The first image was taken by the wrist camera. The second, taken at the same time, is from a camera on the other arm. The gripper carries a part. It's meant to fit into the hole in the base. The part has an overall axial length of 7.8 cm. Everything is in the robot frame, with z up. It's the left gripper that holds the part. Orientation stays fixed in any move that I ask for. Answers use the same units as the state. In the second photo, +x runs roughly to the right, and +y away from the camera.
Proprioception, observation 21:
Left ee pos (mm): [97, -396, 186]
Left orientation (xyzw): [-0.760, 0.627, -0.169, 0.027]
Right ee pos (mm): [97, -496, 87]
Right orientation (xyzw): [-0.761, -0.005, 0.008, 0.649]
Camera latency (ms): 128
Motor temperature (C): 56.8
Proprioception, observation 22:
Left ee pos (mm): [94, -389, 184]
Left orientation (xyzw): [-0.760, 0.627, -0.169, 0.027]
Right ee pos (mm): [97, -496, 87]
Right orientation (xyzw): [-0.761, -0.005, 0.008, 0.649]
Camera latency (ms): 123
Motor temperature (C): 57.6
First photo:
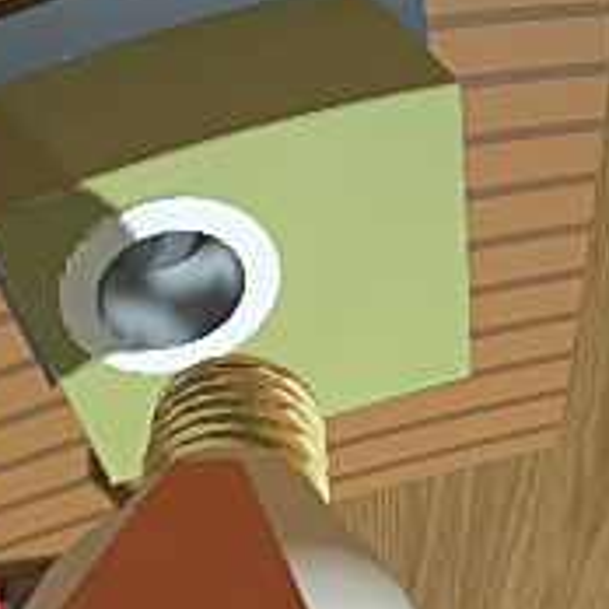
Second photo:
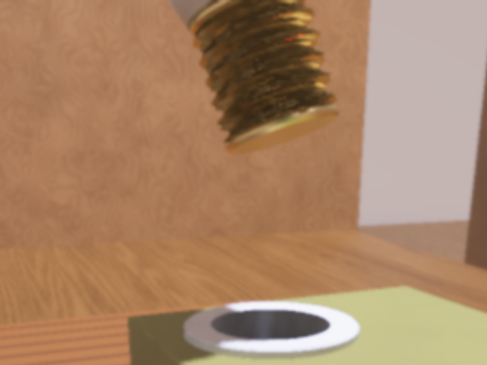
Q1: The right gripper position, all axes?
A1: [97, -496, 87]
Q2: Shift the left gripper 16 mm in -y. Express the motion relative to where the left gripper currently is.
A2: [0, -16, 0]
